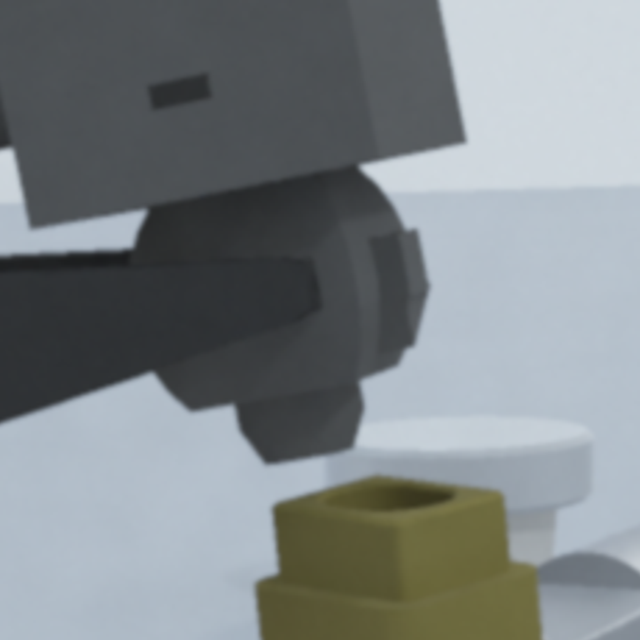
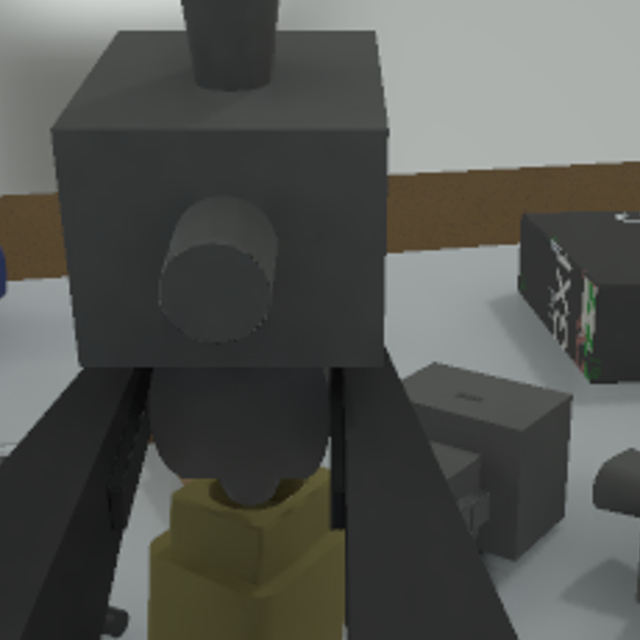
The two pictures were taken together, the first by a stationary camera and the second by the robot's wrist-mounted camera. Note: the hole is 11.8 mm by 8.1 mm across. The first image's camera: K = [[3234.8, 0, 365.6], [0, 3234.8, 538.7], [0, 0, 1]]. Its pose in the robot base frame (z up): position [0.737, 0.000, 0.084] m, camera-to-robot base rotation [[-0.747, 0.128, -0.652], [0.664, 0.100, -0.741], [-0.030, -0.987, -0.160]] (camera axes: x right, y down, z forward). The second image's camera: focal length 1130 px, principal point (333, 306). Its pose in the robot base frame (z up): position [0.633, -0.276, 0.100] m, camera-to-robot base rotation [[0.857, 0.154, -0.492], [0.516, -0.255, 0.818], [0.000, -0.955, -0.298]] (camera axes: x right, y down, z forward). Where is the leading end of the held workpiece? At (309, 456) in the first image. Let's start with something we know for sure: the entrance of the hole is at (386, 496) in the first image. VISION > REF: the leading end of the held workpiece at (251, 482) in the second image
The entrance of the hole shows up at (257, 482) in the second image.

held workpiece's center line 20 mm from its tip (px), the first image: (258, 206)
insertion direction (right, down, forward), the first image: [0.10, 0.97, 0.22]
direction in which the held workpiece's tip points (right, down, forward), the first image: [0.20, 0.97, 0.10]
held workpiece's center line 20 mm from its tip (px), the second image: (244, 303)
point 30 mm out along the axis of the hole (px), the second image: (274, 206)
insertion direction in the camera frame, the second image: [-0.08, 0.94, 0.34]
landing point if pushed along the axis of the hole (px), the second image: (250, 511)
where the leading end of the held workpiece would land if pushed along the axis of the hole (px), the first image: (313, 497)
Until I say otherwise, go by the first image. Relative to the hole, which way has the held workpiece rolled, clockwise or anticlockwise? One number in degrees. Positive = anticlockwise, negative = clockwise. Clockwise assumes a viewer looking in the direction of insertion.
31
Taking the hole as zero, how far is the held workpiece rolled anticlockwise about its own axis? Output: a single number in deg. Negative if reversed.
31
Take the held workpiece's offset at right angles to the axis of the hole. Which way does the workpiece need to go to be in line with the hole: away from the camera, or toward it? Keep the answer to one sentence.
It needs to go toward the camera.
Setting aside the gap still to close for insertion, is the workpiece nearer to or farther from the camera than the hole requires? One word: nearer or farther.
farther
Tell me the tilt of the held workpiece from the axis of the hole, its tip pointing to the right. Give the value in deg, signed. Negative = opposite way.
6
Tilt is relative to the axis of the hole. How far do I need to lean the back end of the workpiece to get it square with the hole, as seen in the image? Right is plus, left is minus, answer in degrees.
6°
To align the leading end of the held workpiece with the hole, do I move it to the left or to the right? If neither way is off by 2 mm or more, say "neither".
right
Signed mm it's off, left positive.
6 mm
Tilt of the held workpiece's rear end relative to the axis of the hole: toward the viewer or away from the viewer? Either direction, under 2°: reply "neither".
away
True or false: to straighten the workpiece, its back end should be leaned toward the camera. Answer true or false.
true
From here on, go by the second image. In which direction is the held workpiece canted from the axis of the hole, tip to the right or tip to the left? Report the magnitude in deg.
right, 5°
